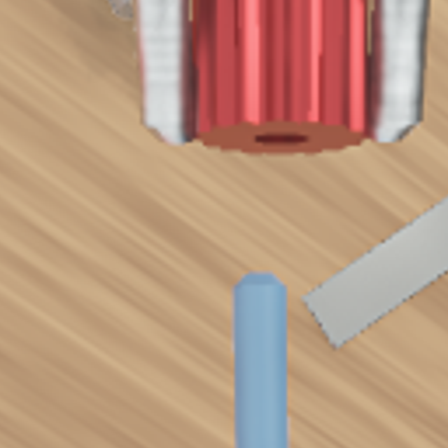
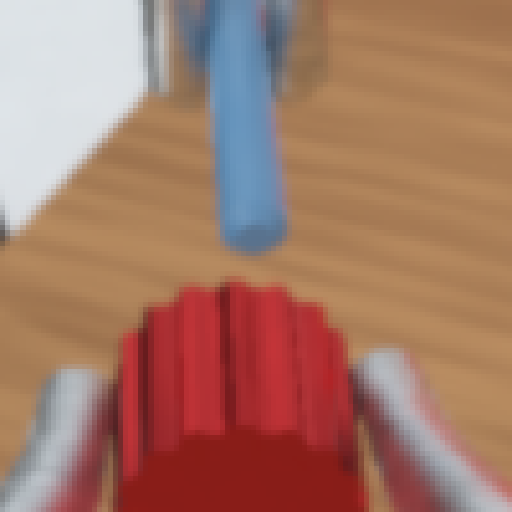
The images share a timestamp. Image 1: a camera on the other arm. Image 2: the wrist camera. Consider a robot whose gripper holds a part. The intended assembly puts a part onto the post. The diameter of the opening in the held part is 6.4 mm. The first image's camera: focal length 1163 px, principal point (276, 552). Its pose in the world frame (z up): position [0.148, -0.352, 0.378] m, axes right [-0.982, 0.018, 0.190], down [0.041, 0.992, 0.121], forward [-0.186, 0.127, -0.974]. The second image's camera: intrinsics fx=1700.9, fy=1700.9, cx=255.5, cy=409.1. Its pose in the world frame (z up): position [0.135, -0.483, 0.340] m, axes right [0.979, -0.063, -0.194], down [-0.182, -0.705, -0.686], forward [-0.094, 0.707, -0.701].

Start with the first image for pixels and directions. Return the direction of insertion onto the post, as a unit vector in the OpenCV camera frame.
[0.01, 0.99, 0.15]

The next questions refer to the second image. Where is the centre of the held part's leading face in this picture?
(233, 370)

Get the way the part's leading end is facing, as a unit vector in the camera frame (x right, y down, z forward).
[-0.05, -0.69, 0.73]

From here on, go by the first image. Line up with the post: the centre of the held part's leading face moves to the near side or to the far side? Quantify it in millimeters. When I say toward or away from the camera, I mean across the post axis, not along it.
1.9 mm to the near side

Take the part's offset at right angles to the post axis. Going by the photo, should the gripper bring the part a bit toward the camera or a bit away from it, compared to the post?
A bit toward the camera, 1.9 mm.

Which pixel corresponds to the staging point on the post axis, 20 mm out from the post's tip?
(256, 89)

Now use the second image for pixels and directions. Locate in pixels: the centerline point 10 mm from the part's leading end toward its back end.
(237, 455)

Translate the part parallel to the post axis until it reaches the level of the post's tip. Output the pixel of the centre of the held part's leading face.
(224, 257)

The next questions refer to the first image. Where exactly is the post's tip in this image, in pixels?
(259, 274)

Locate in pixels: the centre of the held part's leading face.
(281, 139)

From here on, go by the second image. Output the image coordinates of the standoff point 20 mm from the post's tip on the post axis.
(269, 391)

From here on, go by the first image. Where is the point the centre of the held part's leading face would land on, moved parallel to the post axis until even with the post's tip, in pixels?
(282, 275)

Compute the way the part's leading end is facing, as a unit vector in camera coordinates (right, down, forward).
[0.00, 0.99, 0.15]

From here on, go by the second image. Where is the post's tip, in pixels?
(254, 238)
